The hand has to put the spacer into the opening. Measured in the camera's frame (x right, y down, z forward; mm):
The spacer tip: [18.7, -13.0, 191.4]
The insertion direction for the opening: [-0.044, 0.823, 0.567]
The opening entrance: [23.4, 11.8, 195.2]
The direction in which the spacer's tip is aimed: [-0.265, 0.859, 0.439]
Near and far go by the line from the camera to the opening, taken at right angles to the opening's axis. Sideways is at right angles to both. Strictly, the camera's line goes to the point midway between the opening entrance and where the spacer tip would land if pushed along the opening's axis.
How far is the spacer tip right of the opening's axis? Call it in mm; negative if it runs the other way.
-7
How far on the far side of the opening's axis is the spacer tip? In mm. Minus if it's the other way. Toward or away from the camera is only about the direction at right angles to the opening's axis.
10
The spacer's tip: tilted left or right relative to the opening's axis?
Left
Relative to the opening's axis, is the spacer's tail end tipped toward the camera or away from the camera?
Away
